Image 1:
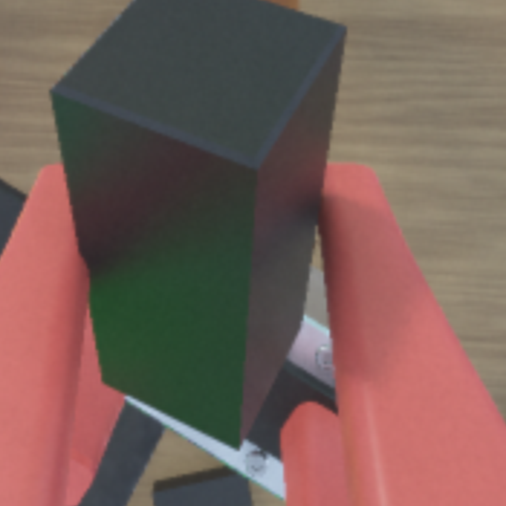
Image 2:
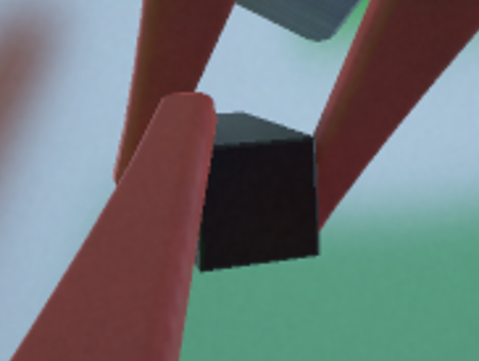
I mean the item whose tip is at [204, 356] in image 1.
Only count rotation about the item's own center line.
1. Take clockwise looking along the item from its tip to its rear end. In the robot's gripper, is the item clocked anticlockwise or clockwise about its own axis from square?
anticlockwise

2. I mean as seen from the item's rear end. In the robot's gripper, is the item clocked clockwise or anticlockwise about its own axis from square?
clockwise

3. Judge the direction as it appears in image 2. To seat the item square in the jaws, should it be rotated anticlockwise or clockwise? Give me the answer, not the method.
clockwise

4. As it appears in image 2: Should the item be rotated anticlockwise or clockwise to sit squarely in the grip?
clockwise
